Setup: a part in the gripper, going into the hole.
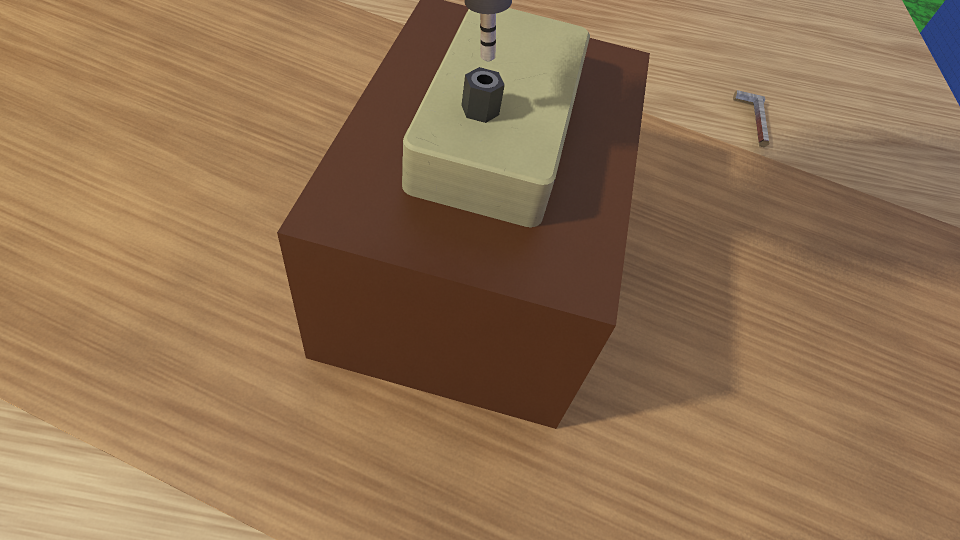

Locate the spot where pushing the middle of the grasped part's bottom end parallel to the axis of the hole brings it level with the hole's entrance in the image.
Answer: [484, 79]
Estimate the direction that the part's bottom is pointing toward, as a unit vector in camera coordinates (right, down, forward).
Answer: [0.00, 0.60, 0.80]
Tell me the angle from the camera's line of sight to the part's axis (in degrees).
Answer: 56 degrees
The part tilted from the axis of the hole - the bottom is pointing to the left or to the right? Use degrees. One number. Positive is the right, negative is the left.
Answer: +7
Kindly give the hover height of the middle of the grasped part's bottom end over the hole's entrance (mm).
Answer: 6.0 mm
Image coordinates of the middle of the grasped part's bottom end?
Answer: [488, 58]
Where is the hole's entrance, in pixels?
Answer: [484, 79]
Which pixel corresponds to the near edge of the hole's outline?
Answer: [484, 84]
